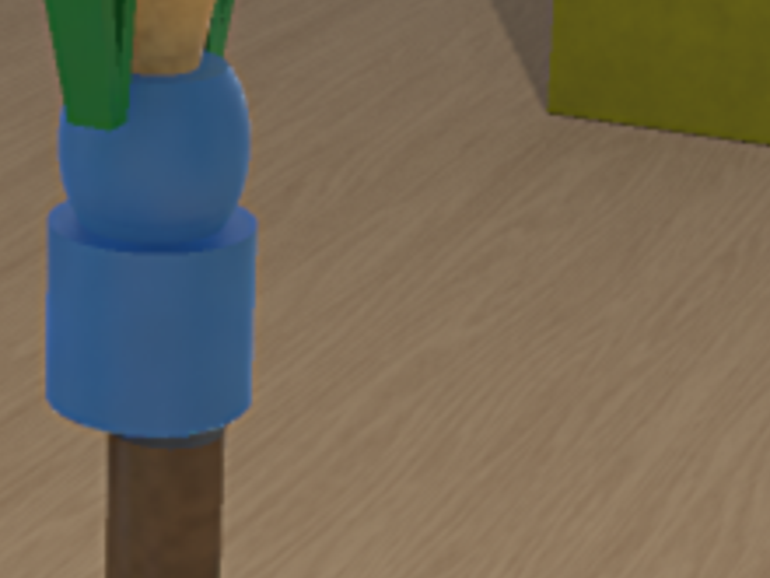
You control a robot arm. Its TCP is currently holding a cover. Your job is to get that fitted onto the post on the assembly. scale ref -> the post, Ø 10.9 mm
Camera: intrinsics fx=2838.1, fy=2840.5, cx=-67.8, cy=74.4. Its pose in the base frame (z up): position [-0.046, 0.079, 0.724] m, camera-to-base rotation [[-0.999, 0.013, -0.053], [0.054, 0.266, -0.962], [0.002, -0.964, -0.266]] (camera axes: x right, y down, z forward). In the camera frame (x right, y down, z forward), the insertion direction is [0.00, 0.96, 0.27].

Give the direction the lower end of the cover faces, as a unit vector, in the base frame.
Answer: [0.00, 0.00, -1.00]

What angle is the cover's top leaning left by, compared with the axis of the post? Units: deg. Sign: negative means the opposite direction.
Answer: 0

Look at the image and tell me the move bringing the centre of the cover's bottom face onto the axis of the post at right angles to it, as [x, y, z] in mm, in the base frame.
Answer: [-2.0, -1.5, 0.0]

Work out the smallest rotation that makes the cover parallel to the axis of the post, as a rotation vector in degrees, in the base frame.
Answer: [0, 0, 0]
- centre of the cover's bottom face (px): (148, 398)
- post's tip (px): (166, 426)
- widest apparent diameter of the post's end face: 118 px
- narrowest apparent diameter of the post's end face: 45 px
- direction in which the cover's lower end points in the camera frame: [0.00, 0.96, 0.26]
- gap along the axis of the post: 3.4 mm
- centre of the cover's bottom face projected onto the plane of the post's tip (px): (147, 433)
